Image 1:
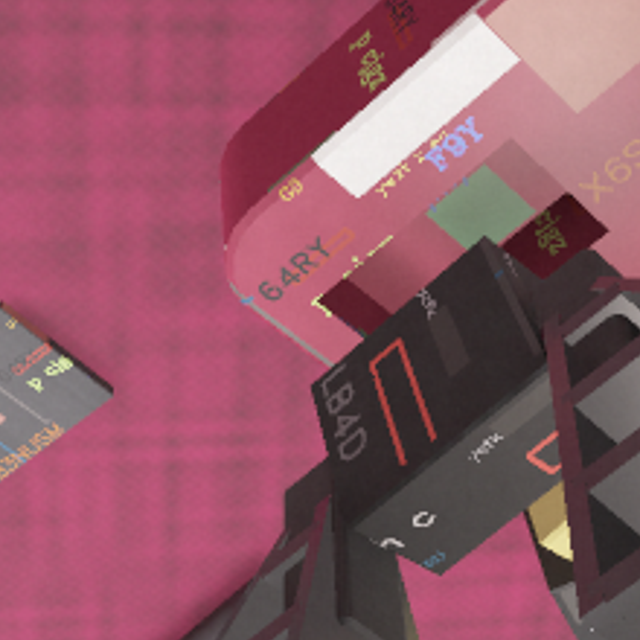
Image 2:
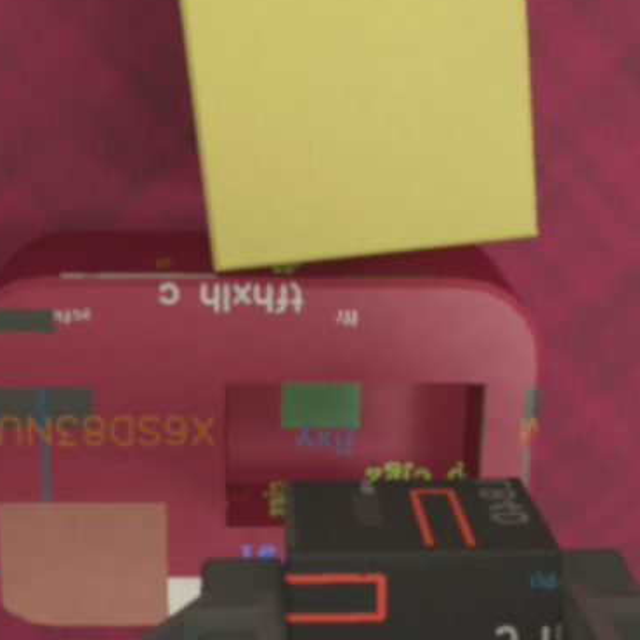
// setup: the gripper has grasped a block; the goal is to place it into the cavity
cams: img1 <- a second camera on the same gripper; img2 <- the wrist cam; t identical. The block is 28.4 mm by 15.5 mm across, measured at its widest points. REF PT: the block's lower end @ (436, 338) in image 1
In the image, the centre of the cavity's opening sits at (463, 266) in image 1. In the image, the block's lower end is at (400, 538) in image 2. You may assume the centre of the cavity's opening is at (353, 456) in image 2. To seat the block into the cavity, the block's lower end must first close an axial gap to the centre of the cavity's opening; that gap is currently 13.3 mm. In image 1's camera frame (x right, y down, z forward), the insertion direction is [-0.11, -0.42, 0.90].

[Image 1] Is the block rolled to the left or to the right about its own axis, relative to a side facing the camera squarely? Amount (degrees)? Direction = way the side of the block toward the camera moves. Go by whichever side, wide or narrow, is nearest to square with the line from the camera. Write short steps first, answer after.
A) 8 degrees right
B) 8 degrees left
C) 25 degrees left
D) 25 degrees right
Across its leading end, its midline runs from (355, 406) to (520, 266)
Square to the camera, that would run from (330, 380) to (541, 295)
So it's rolled about 25° to the left
So: C
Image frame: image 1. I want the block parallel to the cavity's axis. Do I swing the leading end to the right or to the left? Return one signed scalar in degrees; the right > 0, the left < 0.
4
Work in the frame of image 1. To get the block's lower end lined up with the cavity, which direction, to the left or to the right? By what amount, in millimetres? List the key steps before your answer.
Leading end at (436, 338), cavity at (463, 266)
Gap along the axis ≈ 13.3 mm
Pushed straight in, it lands at (415, 270)
Its miss has a component of 46.2 px to the left
Scale that way ≈ 7.61 px/mm
Offset = 46.2 / 7.61 = 6.1 mm
So: 6.1 mm right
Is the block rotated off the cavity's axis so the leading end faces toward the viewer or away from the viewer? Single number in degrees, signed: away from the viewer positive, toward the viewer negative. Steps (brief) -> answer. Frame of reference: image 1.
Leading end at (436, 338)
20 mm back along its center line: (489, 473)
If it were straight, that would be at (474, 465)
The difference has a component of 13.3 px away from the viewer
At about 6.87 px/mm, that's 13.3 / 6.87 = 1.9 mm
Its back end leans asin(1.9 / 20) = 5° that way, so its leading end points toward the viewer
So: -5
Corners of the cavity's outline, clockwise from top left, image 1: (315, 301), (510, 137), (609, 231), (419, 382)
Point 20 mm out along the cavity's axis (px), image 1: (501, 371)
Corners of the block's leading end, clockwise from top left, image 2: (287, 482), (515, 479), (512, 593), (288, 596)
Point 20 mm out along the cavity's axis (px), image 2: (368, 537)
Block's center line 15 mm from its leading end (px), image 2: (417, 597)
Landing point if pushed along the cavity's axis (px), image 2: (388, 484)
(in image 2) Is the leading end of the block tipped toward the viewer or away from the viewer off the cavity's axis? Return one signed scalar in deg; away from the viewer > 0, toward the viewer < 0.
7
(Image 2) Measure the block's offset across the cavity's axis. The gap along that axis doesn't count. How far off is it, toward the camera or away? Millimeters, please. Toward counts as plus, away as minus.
-5.1 mm
